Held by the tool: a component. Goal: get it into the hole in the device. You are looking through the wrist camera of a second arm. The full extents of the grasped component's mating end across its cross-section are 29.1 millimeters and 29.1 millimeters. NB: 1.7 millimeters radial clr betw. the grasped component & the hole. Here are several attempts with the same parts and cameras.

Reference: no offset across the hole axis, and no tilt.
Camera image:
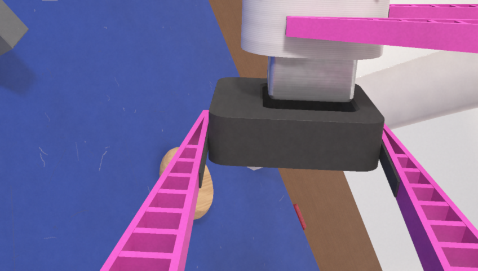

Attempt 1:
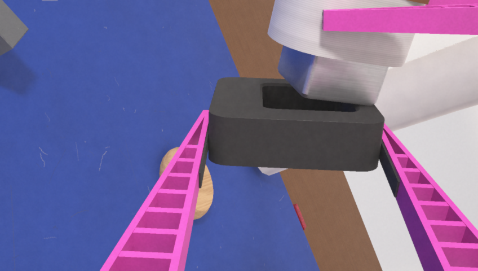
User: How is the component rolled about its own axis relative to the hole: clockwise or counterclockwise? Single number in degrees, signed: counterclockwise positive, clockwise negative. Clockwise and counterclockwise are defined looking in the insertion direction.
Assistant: +17
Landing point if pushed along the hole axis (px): (323, 96)
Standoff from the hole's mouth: 3 mm

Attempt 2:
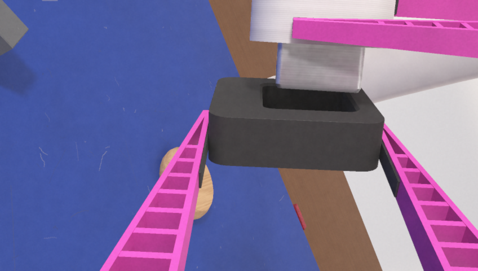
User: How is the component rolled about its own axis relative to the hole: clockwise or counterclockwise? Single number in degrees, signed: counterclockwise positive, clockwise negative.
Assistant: -3
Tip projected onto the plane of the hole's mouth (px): (313, 96)
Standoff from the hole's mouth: 4 mm

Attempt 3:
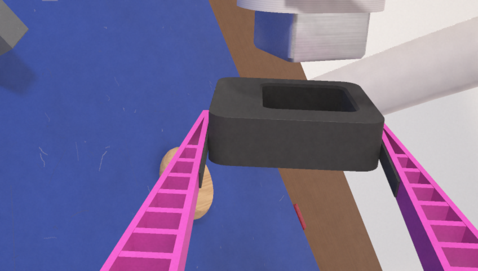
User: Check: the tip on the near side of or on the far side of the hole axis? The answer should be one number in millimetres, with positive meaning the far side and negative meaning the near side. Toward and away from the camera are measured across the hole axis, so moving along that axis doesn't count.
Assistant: -6
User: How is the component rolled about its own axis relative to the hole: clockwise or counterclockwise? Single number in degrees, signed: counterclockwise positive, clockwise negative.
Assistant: +24
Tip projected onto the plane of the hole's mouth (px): (302, 100)
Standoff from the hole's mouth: 17 mm

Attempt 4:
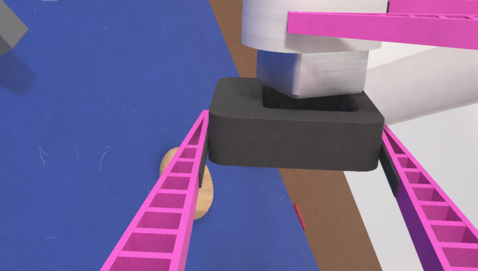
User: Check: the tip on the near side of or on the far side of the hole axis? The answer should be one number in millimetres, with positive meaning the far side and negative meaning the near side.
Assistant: -4
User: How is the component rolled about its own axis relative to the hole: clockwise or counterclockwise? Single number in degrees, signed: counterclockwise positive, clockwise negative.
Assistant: +26
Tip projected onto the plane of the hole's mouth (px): (307, 99)
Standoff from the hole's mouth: 5 mm

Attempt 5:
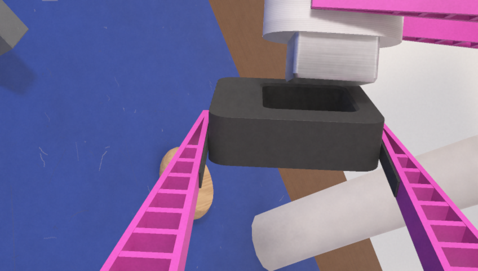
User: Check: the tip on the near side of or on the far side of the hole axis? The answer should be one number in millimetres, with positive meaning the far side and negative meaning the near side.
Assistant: +2
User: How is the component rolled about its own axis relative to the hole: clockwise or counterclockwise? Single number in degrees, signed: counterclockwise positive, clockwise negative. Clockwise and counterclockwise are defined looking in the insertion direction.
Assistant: +1
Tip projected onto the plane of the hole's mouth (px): (326, 96)
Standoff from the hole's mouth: 5 mm

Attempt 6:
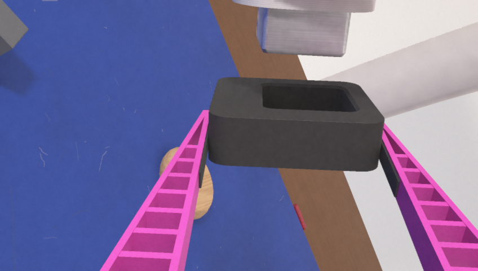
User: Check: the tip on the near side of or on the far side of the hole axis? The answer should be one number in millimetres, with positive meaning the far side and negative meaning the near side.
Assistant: +4
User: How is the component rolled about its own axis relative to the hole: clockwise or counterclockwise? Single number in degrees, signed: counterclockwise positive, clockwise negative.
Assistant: +4
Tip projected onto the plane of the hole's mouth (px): (294, 92)
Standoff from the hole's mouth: 17 mm

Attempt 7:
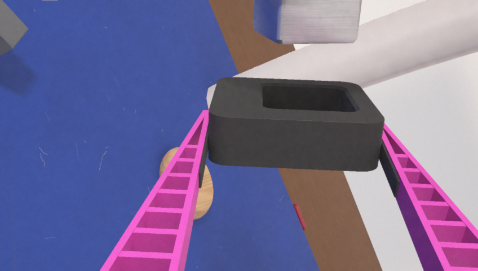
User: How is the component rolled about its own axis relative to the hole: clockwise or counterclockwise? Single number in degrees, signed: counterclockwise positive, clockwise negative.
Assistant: +17
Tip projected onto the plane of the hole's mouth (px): (297, 95)
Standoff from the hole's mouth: 22 mm
